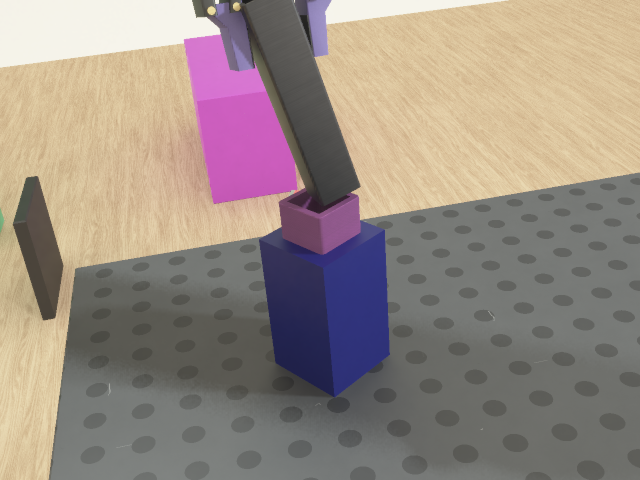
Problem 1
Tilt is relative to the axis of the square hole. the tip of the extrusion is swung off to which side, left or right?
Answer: right

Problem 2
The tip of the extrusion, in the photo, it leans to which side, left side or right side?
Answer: right

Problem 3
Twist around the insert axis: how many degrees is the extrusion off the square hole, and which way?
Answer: 24°, clockwise

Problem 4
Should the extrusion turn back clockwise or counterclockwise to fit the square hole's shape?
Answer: counterclockwise

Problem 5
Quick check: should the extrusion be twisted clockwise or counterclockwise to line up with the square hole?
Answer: counterclockwise

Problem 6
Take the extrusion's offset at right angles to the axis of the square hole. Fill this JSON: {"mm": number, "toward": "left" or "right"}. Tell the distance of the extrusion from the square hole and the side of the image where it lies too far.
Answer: {"mm": 10.6, "toward": "right"}

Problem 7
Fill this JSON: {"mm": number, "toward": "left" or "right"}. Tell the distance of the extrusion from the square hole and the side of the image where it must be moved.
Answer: {"mm": 10.6, "toward": "left"}

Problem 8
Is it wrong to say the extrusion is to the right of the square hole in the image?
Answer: No

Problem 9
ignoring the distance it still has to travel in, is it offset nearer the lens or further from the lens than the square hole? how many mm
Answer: further from the lens, 3.3 mm

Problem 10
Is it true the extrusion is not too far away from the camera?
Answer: No

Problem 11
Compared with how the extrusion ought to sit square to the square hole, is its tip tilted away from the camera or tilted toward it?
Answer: Away from the camera

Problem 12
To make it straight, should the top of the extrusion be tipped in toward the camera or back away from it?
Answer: It should be tipped 2 degrees back away from the camera.

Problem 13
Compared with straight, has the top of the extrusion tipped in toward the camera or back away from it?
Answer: It has tipped 2 degrees in toward the camera.
